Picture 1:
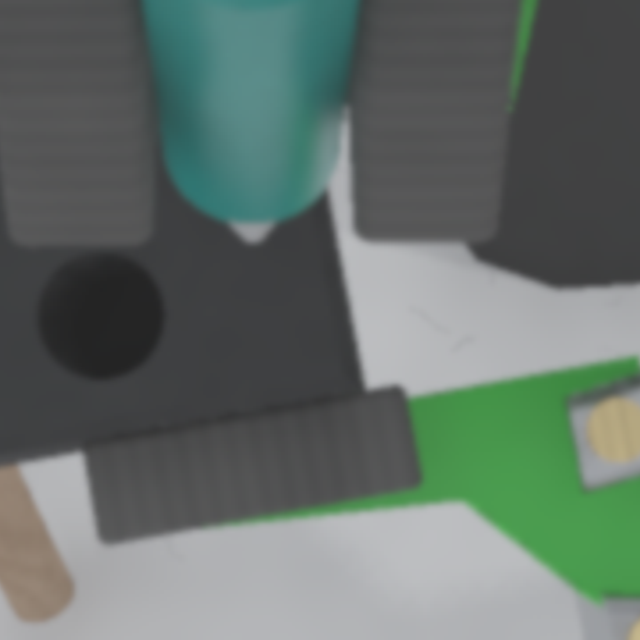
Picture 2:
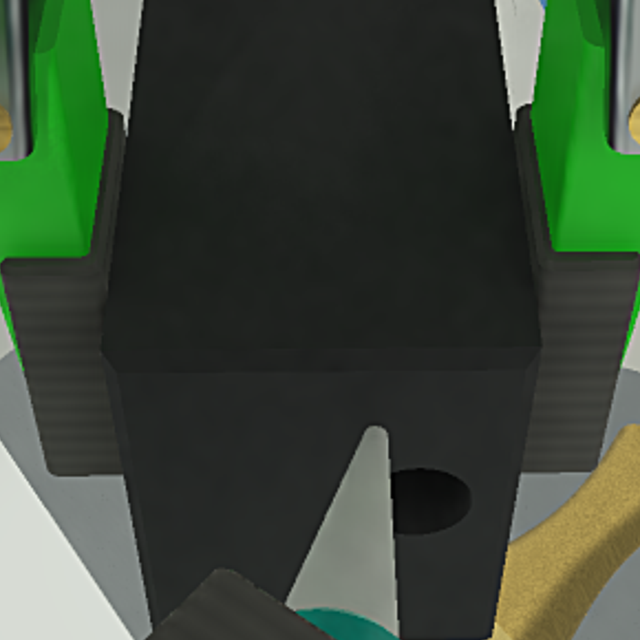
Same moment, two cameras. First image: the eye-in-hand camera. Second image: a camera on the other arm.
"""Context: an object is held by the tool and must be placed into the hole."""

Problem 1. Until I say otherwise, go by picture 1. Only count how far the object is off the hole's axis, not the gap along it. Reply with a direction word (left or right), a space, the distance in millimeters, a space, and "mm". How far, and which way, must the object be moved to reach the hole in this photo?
left 10.6 mm
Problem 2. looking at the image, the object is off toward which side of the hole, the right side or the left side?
the right side
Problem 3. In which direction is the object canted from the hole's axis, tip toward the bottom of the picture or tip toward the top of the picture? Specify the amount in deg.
down, 10°
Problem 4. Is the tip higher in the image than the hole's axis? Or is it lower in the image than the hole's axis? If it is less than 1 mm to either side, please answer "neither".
higher
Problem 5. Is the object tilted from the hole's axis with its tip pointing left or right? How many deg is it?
left, 3°
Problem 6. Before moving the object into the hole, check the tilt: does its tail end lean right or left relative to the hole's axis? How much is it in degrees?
right, 3°
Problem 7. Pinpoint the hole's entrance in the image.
(100,315)
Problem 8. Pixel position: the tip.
(252,230)
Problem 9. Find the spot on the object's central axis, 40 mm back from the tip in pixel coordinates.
(251,21)
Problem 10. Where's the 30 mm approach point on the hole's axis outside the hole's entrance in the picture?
(33,288)
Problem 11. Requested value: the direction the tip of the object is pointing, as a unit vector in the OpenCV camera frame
[0.01, 0.25, 0.97]
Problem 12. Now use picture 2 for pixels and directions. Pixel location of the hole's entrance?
(416,502)
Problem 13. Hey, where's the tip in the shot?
(376,434)
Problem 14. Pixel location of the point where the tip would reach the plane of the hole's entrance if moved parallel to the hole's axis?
(375,409)
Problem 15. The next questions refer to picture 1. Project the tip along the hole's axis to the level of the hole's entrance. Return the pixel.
(254,233)
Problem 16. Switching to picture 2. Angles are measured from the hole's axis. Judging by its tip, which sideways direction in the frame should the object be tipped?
Left
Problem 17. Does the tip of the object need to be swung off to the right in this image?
No.
